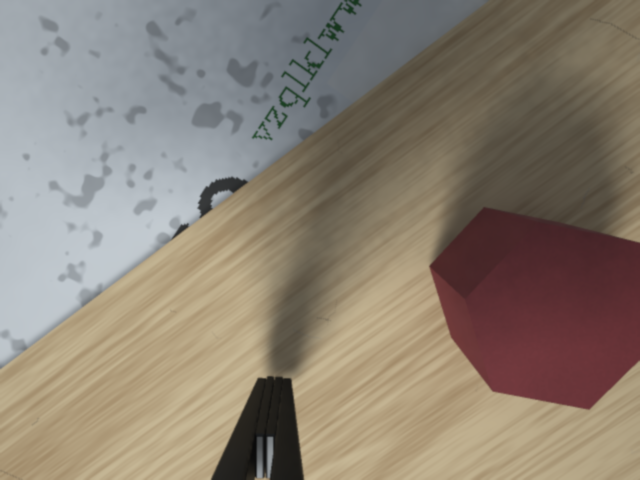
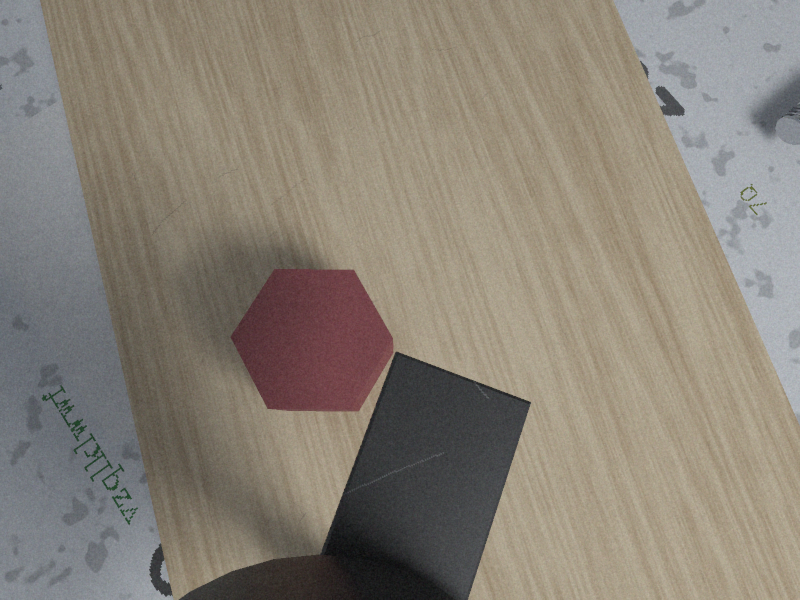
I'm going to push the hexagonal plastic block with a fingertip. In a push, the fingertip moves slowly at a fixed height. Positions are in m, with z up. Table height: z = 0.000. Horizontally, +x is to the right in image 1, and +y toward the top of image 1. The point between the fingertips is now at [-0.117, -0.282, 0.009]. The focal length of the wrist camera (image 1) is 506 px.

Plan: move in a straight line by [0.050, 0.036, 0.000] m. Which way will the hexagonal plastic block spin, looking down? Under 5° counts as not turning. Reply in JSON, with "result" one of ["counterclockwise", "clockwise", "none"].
{"result": "clockwise"}
